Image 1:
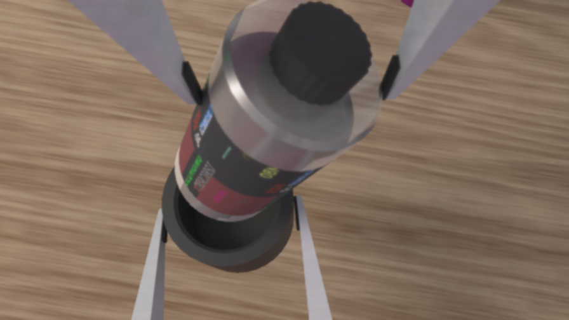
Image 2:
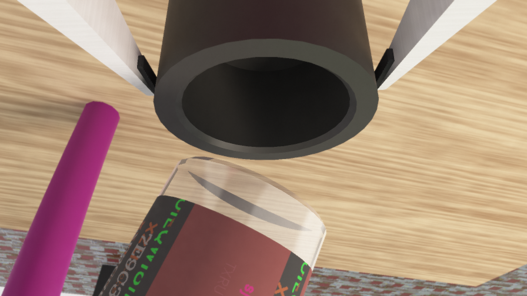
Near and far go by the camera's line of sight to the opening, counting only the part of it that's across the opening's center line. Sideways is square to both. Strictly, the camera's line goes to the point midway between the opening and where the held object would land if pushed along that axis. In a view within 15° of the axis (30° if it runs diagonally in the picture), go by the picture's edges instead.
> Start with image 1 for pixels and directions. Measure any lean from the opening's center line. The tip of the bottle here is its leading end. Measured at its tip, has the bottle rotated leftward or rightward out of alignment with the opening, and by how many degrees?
Leftward, 21°

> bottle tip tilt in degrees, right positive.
-21

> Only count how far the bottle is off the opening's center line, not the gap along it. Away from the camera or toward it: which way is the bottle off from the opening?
away

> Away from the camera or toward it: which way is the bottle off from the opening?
away

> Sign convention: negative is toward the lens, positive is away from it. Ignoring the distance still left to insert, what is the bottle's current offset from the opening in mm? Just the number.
3.9

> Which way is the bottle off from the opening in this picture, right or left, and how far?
Right, 7.5 mm

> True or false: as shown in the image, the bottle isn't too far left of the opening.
True
